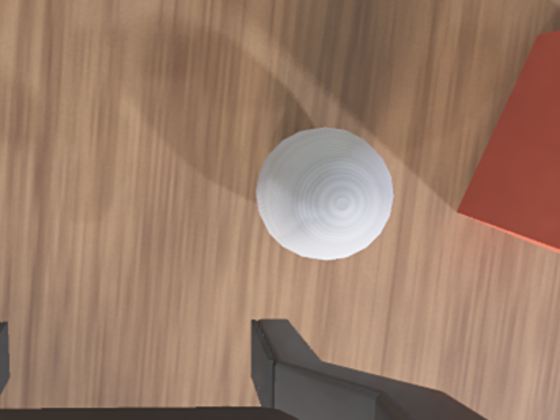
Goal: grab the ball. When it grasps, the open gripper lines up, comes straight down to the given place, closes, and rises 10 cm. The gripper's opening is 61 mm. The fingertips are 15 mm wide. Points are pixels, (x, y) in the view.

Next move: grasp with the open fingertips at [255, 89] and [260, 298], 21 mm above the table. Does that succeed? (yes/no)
no
